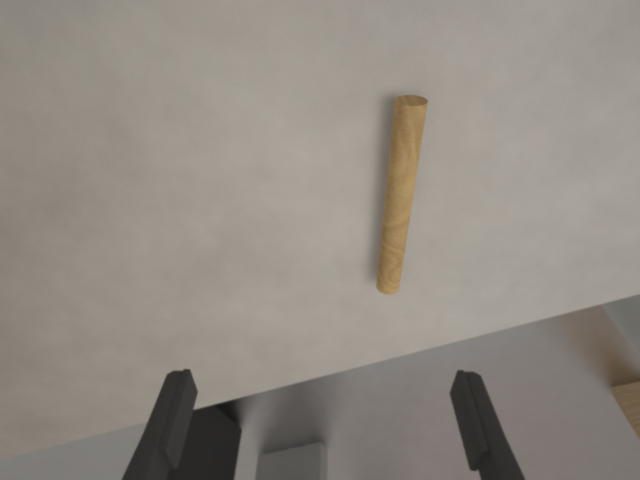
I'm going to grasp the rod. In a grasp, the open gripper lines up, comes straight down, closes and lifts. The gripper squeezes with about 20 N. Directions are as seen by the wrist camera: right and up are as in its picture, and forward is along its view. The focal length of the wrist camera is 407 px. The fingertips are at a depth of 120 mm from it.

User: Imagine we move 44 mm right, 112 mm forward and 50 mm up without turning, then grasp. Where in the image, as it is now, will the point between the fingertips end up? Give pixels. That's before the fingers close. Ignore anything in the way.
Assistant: (399, 225)

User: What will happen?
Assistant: The fingers miss it, and close on air.
